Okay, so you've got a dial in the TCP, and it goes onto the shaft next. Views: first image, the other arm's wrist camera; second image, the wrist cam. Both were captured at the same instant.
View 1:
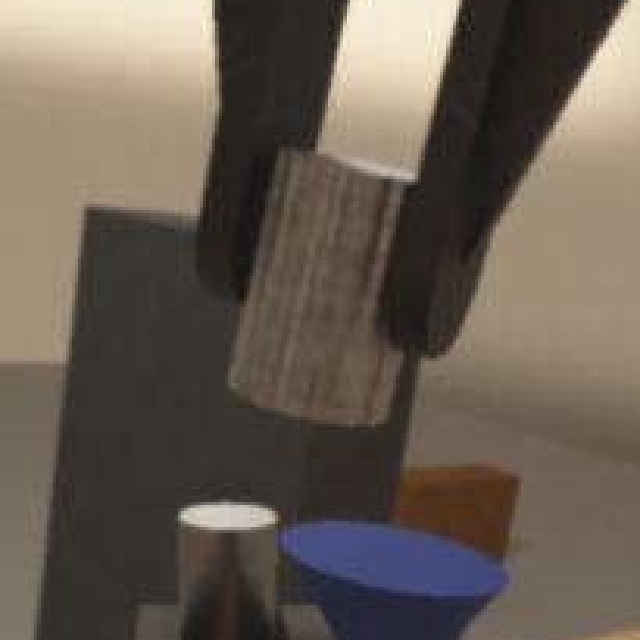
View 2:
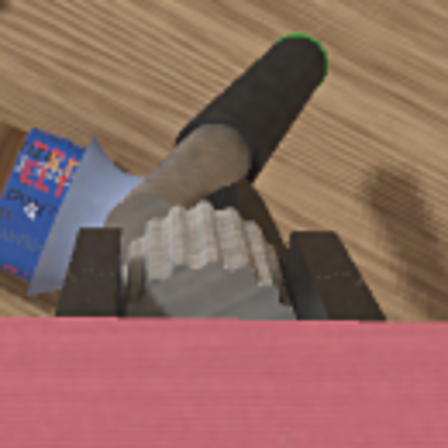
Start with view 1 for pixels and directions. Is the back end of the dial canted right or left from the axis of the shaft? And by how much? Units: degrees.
Right, 11°
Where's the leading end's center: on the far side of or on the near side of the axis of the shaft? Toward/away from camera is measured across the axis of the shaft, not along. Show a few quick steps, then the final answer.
View 1: leading end at (306, 399), shaft at (228, 516)
View 2: leading end at (200, 280), shaft at (145, 239)
Let g be the gap along the axis, d the offset away from view 1's camera, and s the offset to the right in view 1
s ≈ 6.9 mm
In view 1 it looks 10.3 mm out along the axis: 0.97 g + 0.25 d - 0.01 s = 10.3
In view 2 it looks 6.2 mm across the axis (right is positive): -0.87 d + 0.49 s = 6.2
Solving: g = 11.5 mm, d = -3.2 mm
=> Near side
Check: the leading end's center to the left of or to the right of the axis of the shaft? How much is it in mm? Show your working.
Leading end at (306, 399), shaft at (228, 516)
Gap along the axis ≈ 11.6 mm
Pushed straight on, it lands at (303, 527)
Its miss has a component of 76.0 px right
Scale that way ≈ 10.99 px/mm
Offset = 76.0 / 10.99 = 6.9 mm
=> Right, 6.9 mm
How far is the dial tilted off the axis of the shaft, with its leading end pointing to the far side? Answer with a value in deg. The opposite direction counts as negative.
4
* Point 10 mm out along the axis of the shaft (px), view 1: (229, 409)
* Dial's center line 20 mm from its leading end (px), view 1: (359, 171)
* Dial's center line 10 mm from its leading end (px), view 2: (204, 312)
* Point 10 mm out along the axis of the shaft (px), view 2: (122, 265)
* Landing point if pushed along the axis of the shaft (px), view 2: (221, 248)
